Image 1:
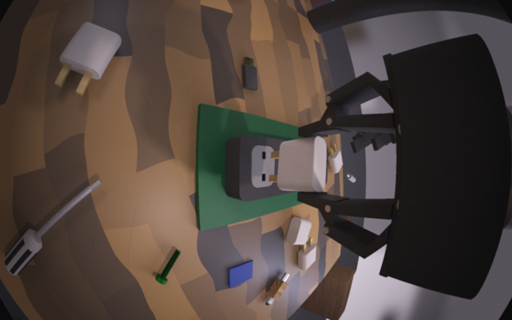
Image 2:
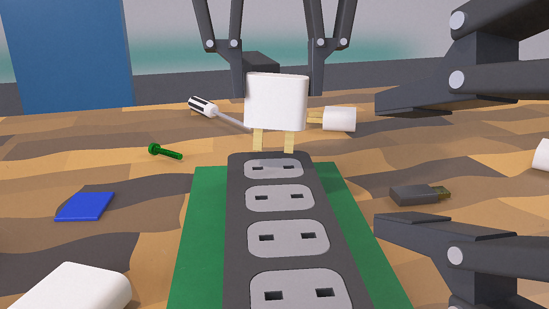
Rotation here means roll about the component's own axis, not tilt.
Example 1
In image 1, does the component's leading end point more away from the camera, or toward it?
away
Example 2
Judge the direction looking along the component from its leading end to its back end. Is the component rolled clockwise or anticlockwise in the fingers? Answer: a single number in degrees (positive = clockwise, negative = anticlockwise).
-10
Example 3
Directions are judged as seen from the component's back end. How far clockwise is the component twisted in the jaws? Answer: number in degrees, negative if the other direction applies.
10
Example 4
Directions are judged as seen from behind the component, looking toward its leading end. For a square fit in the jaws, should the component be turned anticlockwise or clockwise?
anticlockwise
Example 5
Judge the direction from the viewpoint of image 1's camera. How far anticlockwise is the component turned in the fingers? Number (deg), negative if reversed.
-10
